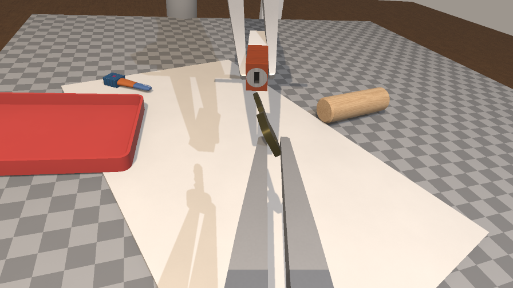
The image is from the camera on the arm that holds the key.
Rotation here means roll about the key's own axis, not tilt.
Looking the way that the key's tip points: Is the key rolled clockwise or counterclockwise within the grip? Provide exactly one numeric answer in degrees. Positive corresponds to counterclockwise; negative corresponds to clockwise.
24

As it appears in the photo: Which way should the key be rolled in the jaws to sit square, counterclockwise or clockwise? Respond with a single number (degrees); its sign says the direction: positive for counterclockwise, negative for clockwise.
-24

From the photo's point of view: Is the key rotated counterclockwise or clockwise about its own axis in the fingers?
Counterclockwise
